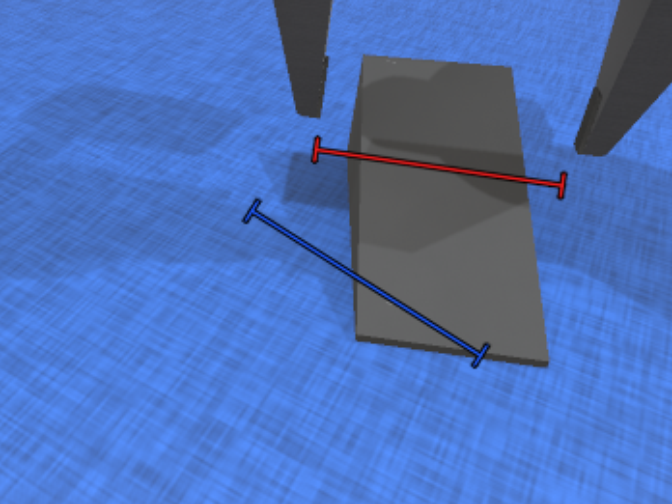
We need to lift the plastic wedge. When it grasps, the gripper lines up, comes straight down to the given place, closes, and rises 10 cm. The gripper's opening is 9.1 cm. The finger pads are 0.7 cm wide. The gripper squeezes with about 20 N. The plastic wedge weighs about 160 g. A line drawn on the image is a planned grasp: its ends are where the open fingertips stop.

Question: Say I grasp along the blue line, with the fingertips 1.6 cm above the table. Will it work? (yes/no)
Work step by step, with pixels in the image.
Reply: Open fingertips: (251, 210) and (480, 355)
Way in: clear.
Between the pads: nothing. They close 0.8 cm short of it.
Answer: no
